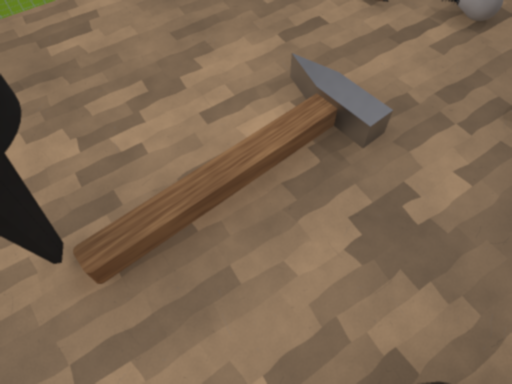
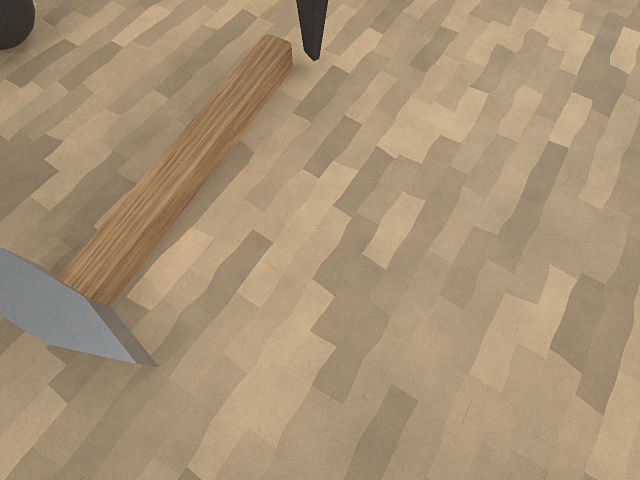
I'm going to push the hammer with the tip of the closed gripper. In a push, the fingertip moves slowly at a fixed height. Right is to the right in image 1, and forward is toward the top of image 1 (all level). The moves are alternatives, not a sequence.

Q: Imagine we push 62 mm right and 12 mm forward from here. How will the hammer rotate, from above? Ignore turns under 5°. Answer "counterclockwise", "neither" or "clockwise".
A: counterclockwise

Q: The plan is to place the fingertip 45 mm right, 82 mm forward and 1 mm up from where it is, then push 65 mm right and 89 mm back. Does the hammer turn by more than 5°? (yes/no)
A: yes

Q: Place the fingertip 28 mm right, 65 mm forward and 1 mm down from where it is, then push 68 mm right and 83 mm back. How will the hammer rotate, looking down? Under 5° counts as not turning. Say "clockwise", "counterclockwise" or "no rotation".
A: counterclockwise

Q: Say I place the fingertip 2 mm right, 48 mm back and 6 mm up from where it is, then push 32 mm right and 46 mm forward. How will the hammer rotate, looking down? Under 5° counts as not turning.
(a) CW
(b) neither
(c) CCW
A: b

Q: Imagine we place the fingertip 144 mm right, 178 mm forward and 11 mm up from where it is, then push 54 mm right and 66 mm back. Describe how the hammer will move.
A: It slides along with almost no turn.

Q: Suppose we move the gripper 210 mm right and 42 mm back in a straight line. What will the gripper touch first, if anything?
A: The hammer
